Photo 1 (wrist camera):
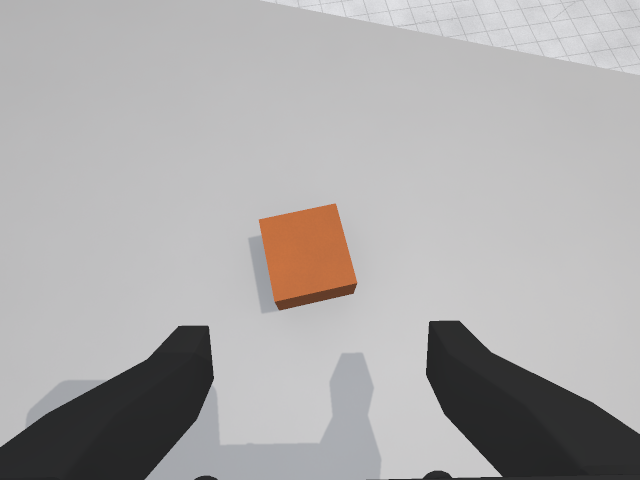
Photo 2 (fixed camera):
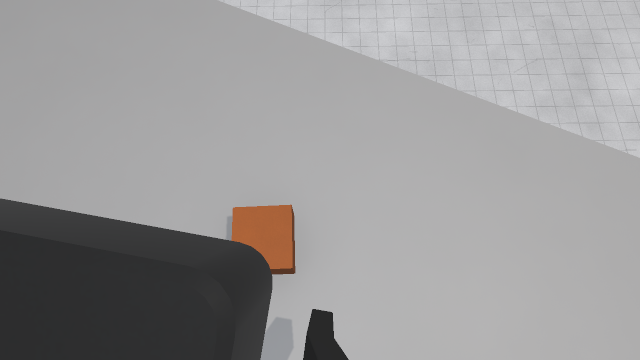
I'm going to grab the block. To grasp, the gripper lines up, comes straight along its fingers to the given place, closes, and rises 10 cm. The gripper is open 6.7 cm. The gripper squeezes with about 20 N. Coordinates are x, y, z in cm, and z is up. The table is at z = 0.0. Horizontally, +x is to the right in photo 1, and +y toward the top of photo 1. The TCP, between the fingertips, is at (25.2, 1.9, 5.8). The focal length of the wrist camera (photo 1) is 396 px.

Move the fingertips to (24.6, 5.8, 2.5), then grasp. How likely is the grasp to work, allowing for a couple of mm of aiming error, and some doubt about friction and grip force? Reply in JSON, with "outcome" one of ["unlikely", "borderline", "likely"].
{"outcome": "borderline"}
